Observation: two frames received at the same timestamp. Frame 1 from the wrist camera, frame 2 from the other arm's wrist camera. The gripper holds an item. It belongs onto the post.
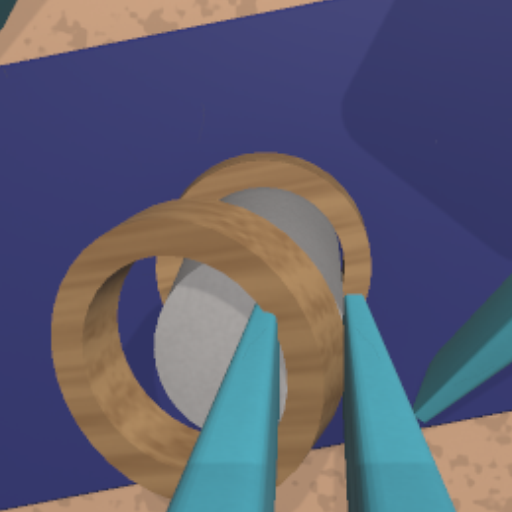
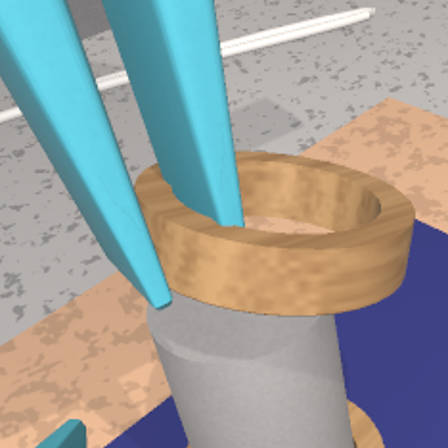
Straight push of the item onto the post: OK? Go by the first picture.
Not yet. Tilt the item's back end 19° to the right and 11° nearer to the camera, pivoting on its leading end. Move the item 4.9 mm to the right and 3.0 mm further from the camera. Then slide it straight on.
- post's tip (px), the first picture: (251, 347)
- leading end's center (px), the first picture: (212, 335)
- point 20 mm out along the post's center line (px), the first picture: (241, 410)
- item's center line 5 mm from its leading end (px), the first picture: (193, 353)
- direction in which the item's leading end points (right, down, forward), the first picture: [0.35, -0.17, 0.92]
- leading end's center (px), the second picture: (271, 253)
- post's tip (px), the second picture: (238, 295)
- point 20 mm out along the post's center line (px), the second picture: (207, 170)
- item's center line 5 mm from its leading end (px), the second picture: (275, 216)
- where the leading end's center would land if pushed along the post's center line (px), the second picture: (280, 295)
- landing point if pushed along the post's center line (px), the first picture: (217, 317)
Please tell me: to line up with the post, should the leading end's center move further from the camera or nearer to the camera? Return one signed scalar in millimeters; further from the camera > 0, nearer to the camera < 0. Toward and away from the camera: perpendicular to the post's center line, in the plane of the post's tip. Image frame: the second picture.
2.0
